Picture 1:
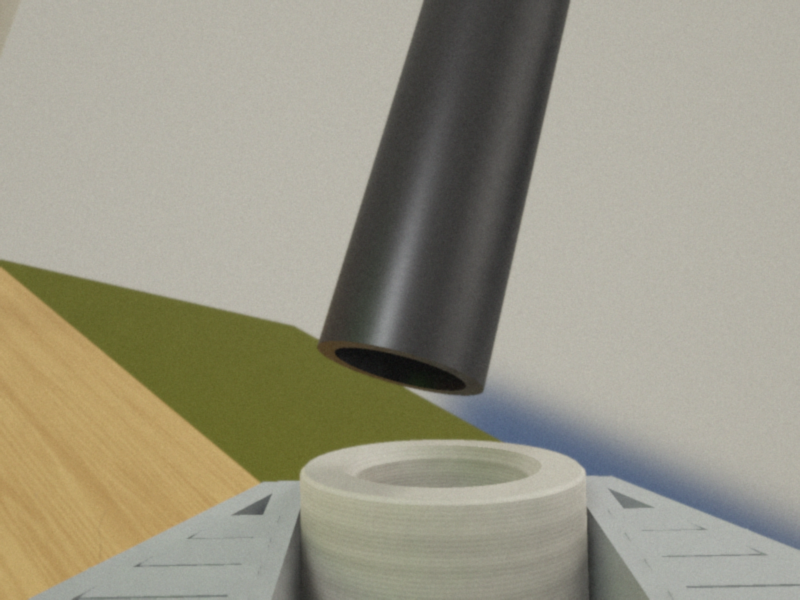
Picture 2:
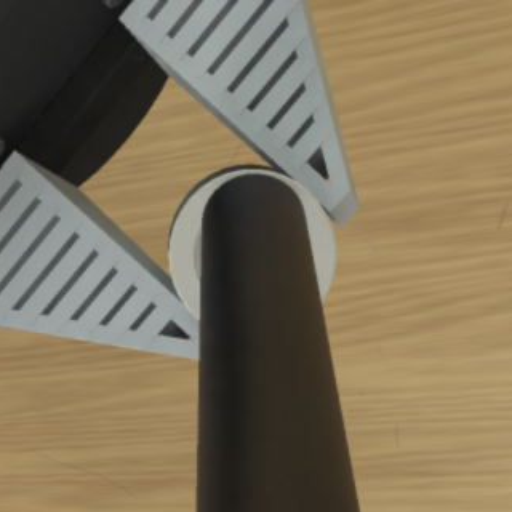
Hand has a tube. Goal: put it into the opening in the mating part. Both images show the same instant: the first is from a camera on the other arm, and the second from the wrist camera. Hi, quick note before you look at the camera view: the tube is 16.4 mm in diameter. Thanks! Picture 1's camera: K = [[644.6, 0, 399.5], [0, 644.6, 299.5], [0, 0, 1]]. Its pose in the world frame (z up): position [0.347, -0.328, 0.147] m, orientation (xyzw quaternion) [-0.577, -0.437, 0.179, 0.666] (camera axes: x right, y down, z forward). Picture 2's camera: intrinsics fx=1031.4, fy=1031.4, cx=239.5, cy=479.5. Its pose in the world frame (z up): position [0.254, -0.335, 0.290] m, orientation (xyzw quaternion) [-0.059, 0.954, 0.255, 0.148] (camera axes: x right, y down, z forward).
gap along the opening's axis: 9.7 mm
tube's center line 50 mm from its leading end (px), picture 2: [267, 396]
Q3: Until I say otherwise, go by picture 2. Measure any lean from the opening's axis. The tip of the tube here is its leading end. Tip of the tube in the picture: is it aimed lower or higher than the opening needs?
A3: higher
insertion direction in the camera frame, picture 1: [0.01, 1.00, -0.04]
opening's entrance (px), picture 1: [440, 463]
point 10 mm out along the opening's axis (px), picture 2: [254, 260]
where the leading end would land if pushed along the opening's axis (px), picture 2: [252, 222]
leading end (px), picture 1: [399, 370]
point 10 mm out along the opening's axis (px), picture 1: [439, 363]
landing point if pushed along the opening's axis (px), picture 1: [401, 472]
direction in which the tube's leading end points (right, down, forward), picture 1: [-0.25, 0.92, -0.29]
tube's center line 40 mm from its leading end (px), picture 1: [488, 34]
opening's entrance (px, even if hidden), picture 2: [252, 257]
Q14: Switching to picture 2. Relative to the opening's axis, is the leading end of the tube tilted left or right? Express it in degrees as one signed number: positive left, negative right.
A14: +1
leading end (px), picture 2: [253, 224]
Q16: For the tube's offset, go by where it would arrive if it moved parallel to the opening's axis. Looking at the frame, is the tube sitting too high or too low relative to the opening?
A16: Too high
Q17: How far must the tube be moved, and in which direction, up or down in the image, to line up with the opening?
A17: 5.5 mm down
